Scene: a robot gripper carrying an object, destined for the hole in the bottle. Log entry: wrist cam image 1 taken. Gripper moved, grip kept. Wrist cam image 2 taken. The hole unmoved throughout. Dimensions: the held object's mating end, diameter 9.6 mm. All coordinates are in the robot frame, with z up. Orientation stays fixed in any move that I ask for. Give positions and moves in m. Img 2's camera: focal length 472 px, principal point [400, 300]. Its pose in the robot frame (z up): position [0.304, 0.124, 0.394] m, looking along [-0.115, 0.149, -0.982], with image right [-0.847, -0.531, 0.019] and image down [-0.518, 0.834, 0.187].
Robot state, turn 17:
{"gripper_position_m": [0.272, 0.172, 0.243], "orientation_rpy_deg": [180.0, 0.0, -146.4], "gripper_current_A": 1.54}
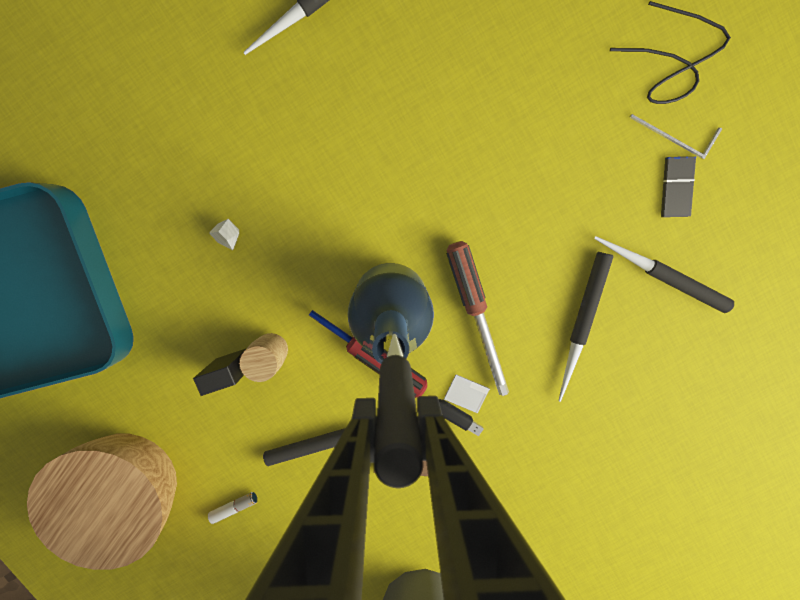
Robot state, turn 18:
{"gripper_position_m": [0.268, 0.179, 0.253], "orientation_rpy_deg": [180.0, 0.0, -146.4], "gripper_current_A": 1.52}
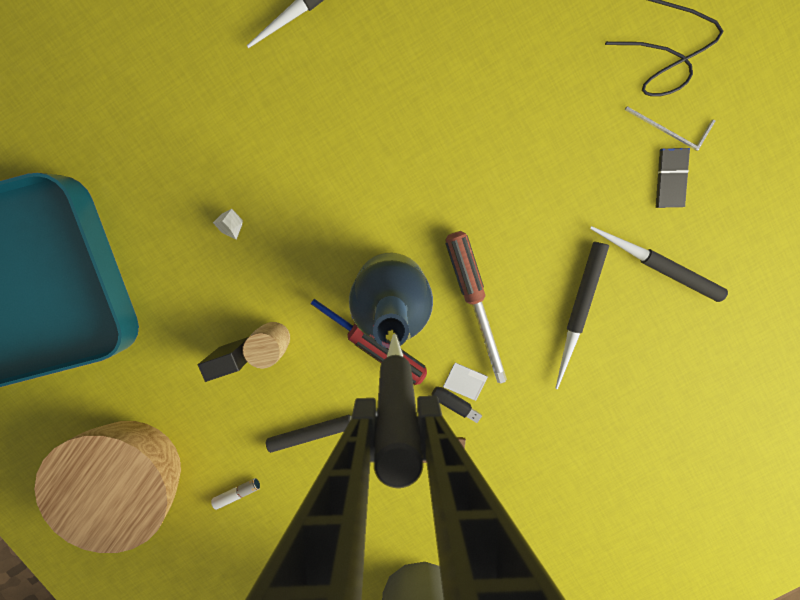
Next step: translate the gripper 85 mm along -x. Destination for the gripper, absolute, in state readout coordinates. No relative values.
[0.183, 0.179, 0.253]
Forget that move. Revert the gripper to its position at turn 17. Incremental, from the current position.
[0.004, -0.007, -0.010]
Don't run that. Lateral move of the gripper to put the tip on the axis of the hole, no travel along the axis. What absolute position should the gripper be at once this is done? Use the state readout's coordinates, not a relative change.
[0.270, 0.180, 0.253]
